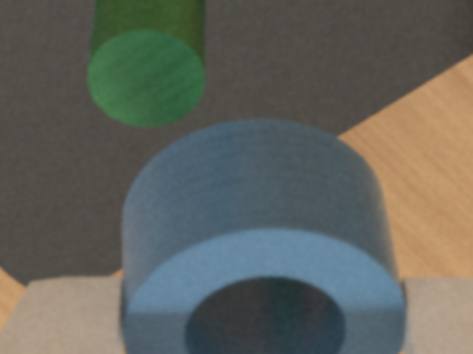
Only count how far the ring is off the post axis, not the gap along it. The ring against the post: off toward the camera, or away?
away
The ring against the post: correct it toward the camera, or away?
toward the camera
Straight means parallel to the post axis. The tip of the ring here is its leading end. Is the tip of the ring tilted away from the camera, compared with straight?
No
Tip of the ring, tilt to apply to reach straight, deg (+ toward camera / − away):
-3°
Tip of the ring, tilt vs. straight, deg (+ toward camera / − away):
3°
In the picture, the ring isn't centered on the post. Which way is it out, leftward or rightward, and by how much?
Rightward, 10.7 mm
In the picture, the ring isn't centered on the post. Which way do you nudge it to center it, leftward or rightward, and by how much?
Leftward, 10.7 mm
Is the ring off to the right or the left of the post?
It's off to the right.
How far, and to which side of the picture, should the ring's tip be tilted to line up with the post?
3° to the right
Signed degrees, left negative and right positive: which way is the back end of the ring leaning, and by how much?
+3°
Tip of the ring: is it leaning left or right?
Left.
